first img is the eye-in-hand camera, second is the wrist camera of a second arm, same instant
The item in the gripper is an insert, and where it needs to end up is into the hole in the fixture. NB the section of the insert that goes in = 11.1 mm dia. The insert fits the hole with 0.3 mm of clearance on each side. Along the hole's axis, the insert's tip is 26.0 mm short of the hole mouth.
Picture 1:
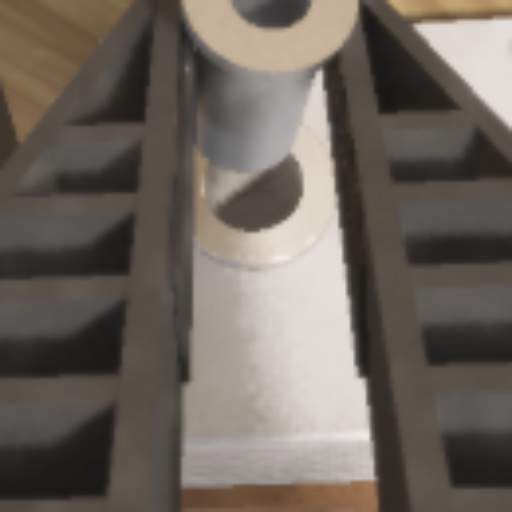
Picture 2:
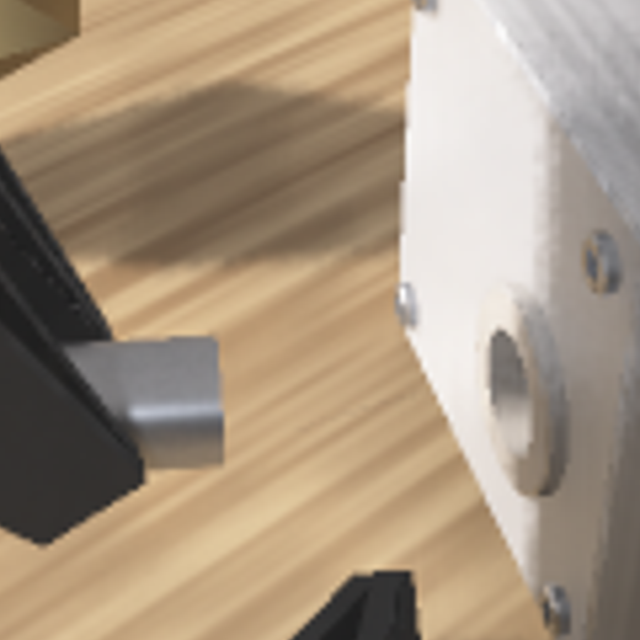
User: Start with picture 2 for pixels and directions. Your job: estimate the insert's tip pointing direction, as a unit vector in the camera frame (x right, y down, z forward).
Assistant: [0.98, -0.07, 0.19]
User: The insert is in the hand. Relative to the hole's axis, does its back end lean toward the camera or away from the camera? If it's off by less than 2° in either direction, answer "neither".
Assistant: away
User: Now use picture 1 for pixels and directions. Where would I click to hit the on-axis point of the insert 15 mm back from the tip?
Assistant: (258, 49)
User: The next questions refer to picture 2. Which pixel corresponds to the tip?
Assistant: (219, 400)
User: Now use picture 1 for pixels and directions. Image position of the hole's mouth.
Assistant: (253, 183)
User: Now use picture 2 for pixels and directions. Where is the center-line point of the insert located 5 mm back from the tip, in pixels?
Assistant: (160, 404)
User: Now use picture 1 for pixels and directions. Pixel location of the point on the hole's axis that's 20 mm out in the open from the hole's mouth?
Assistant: (243, 108)
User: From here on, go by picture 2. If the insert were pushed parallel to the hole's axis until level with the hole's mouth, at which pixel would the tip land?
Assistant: (512, 354)
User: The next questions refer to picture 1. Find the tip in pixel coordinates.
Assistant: (242, 120)
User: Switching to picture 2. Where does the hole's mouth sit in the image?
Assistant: (508, 392)
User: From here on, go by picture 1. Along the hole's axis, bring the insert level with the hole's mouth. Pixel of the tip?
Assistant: (255, 218)
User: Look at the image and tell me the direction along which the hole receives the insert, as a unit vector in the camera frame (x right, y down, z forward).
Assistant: [0.09, 0.53, 0.84]
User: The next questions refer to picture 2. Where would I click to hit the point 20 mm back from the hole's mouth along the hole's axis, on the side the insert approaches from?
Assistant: (289, 428)
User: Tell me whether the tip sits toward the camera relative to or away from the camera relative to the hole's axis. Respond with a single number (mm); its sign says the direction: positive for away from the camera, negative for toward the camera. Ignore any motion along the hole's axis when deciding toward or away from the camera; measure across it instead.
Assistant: -3
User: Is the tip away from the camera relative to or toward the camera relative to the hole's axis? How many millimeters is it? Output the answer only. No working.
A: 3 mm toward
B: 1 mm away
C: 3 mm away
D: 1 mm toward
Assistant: A
